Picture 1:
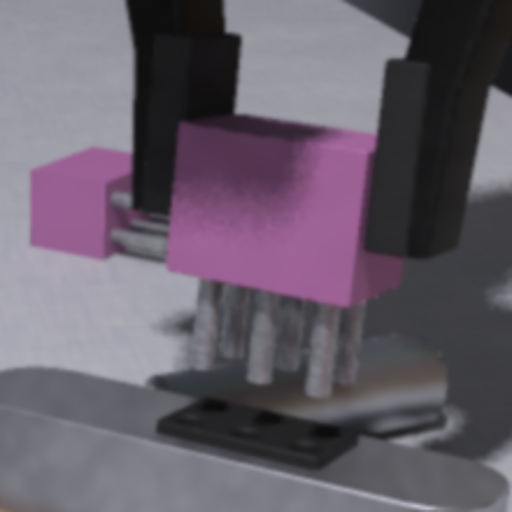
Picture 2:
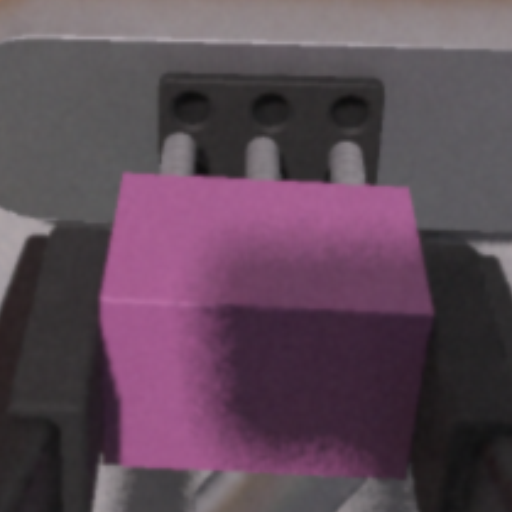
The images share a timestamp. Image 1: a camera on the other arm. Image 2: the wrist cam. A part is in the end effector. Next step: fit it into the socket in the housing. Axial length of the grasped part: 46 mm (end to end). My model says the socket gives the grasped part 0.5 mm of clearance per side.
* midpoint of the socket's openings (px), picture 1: [258, 425]
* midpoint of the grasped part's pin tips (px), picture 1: [273, 373]
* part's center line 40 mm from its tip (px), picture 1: [296, 166]
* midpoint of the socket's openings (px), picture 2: [269, 147]
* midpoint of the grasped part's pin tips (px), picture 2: [260, 187]
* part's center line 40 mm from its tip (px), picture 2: [260, 359]
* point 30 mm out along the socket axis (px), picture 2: [273, 258]
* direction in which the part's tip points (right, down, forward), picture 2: [0.02, -0.51, 0.86]
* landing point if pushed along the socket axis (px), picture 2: [259, 151]
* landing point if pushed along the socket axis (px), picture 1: [267, 426]
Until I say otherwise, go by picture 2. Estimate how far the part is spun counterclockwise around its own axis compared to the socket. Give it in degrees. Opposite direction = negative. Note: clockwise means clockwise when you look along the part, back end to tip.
-1.4
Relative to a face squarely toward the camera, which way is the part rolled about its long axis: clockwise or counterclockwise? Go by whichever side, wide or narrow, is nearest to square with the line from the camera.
clockwise
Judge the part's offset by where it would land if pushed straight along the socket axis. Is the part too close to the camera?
No.
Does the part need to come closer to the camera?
Yes.
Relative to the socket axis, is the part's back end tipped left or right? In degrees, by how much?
left, 0.6°
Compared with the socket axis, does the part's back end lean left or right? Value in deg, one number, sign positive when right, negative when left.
-0.6
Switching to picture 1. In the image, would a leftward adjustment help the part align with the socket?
Yes
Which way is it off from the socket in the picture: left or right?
Right
